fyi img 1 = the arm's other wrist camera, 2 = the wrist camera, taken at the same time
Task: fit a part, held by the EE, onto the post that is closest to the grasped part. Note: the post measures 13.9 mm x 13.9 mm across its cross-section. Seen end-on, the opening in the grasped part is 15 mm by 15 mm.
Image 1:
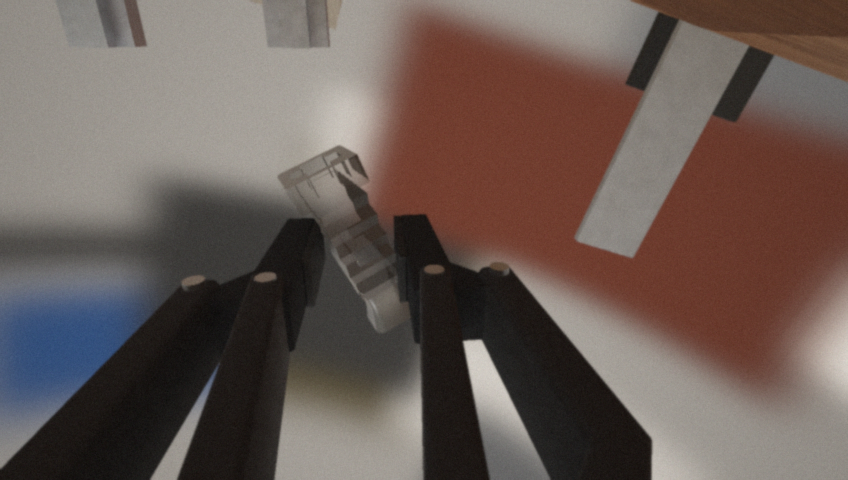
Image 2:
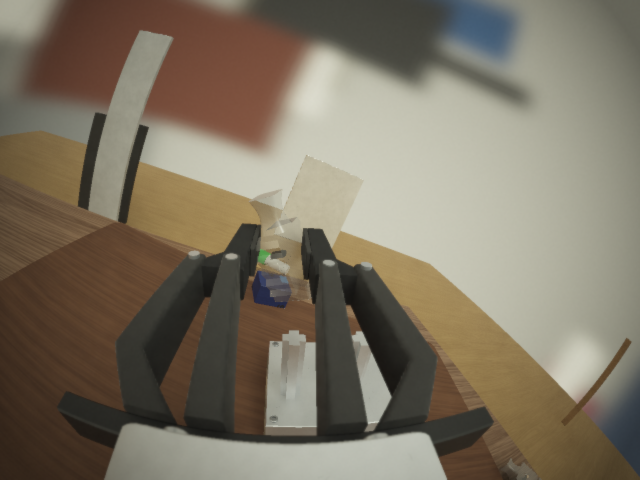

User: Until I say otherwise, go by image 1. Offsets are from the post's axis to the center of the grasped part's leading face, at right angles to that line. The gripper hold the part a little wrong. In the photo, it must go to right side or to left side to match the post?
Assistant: Left side
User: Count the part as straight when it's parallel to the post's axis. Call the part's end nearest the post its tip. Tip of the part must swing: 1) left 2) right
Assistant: 2
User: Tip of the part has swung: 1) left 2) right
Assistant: 1
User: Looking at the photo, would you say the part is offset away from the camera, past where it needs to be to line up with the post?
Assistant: Yes
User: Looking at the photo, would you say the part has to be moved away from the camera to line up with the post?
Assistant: No
